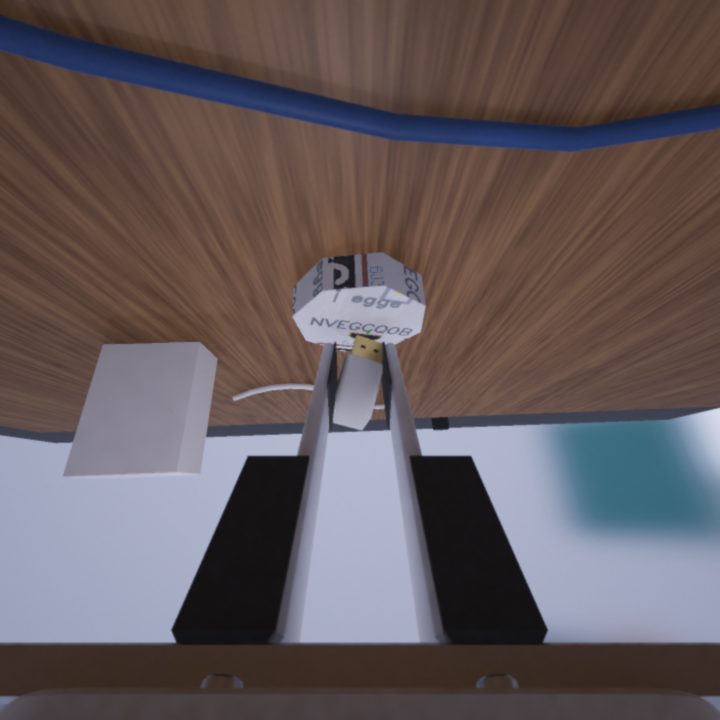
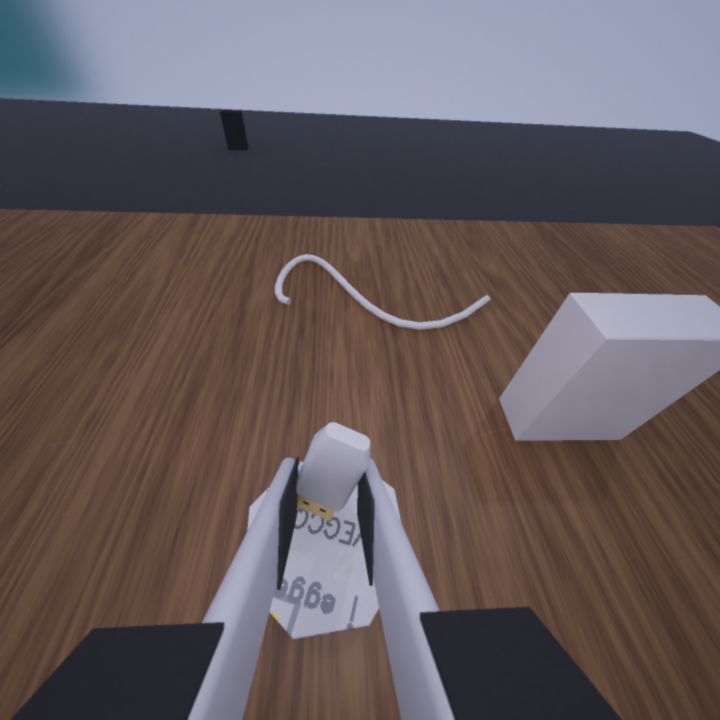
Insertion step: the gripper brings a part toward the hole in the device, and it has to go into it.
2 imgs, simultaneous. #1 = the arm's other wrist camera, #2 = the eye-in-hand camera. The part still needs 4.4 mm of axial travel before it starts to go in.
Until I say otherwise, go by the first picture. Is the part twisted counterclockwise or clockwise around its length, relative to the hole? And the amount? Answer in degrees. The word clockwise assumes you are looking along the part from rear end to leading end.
Clockwise, 1°
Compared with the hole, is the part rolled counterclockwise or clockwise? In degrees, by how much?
Clockwise, 1°
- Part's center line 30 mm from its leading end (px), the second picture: (338, 455)
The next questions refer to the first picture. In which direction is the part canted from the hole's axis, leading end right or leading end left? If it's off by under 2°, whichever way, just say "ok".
Right
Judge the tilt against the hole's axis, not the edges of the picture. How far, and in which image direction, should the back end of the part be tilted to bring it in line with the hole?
18° to the right
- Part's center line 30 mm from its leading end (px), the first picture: (352, 405)
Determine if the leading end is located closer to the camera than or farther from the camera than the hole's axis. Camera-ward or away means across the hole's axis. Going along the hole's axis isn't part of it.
Closer
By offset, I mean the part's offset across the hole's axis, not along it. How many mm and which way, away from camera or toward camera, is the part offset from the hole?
4.7 mm toward the camera.
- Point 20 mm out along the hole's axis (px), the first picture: (366, 377)
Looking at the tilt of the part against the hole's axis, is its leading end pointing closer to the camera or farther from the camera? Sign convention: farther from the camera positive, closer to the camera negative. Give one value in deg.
-12
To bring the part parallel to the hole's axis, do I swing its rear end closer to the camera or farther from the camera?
Closer
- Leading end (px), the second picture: (313, 507)
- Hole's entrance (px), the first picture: (364, 336)
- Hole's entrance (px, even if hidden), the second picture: (321, 497)
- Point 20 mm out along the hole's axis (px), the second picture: (318, 476)
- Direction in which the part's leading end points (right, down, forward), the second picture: [-0.33, 0.78, 0.53]
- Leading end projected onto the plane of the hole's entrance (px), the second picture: (314, 511)
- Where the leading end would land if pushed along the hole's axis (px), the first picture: (370, 331)
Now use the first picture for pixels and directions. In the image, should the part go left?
Yes
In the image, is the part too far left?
No
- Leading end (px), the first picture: (370, 340)
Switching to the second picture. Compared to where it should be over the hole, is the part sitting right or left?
left
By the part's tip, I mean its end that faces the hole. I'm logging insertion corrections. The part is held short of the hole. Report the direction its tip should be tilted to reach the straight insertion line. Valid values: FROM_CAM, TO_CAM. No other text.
FROM_CAM
